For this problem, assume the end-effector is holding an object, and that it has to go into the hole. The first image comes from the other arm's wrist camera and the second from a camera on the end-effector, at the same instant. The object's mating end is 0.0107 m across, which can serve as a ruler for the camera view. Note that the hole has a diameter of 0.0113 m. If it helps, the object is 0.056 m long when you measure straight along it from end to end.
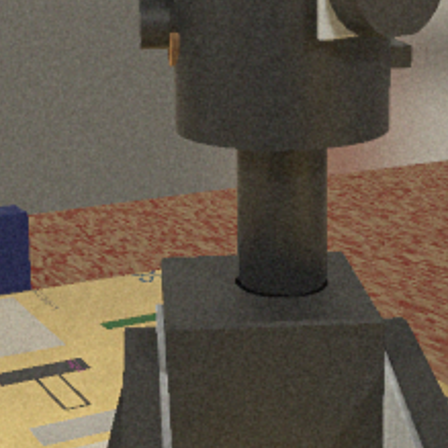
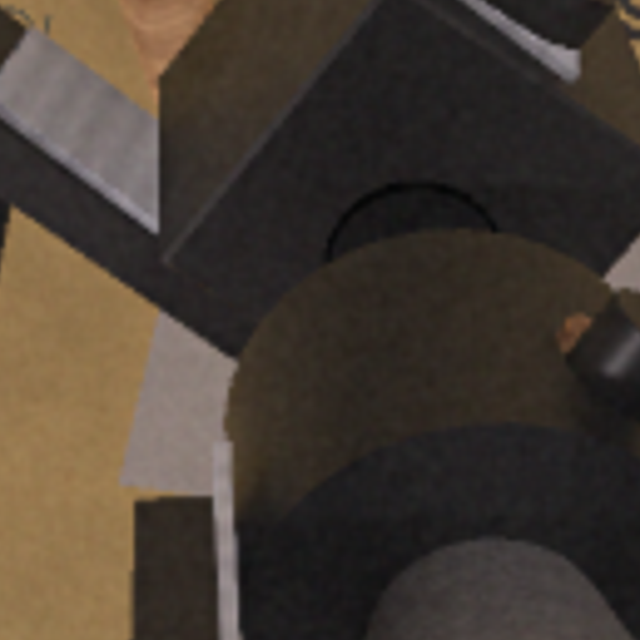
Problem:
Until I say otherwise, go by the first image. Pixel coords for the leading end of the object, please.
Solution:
x=282, y=279

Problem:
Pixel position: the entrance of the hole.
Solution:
x=281, y=281

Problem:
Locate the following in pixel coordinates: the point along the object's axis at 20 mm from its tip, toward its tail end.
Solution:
x=281, y=117

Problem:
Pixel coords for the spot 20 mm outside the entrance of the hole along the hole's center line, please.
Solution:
x=280, y=119

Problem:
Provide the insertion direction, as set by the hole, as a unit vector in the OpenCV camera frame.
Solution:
[0.03, 0.98, 0.21]

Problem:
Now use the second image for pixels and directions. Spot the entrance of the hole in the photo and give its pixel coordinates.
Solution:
x=413, y=260

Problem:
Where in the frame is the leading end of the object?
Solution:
x=413, y=262

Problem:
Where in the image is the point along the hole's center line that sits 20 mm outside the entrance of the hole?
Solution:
x=447, y=433

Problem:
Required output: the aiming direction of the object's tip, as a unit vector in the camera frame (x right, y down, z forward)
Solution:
[-0.02, -0.39, 0.92]

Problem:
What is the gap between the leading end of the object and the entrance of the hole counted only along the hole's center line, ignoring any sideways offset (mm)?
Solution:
0.1

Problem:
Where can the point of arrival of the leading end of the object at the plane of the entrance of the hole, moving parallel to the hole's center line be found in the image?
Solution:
x=413, y=261

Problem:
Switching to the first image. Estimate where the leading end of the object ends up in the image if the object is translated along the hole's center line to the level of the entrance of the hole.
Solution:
x=282, y=280

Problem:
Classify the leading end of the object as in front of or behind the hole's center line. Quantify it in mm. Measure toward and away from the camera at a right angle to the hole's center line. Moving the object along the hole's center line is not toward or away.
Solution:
0.1 mm behind
